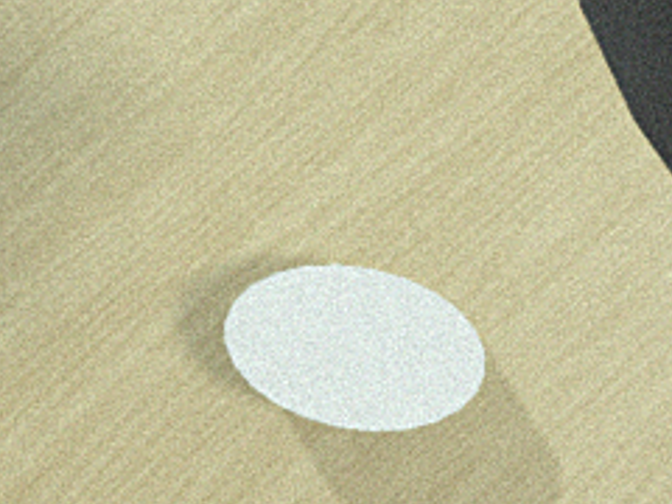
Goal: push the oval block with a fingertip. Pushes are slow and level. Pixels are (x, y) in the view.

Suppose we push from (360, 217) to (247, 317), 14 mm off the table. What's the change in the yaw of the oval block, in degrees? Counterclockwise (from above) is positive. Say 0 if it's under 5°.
27
